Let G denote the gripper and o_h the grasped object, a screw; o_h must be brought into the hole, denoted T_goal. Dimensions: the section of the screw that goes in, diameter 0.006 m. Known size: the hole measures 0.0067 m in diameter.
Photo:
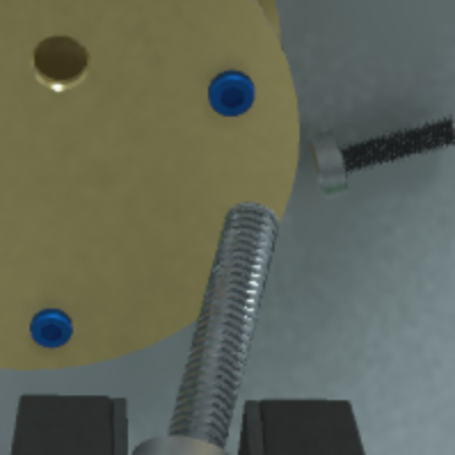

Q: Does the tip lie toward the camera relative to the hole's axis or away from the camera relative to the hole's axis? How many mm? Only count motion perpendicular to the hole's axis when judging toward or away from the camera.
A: 2 mm away
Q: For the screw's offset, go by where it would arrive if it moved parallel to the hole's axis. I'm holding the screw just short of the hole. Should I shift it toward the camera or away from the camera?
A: I should shift it toward the camera.
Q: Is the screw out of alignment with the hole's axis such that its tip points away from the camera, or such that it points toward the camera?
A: toward
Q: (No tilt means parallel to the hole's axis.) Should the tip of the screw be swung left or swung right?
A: It should be swung left.
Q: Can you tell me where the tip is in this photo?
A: [252, 220]
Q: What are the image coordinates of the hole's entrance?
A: [60, 62]
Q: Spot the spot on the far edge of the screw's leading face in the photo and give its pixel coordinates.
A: [254, 238]
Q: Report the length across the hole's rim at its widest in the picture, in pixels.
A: 53
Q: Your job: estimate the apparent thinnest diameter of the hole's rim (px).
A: 48
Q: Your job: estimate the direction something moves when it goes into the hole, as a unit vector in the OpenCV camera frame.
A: [0.00, -0.60, 0.80]
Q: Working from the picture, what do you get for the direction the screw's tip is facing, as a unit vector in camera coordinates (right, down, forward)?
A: [0.25, -0.76, 0.60]
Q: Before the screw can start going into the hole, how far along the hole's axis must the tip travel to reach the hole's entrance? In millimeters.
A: 36 mm
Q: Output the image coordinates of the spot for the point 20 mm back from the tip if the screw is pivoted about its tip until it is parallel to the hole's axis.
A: [270, 329]
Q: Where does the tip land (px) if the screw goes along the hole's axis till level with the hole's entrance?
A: [228, 64]
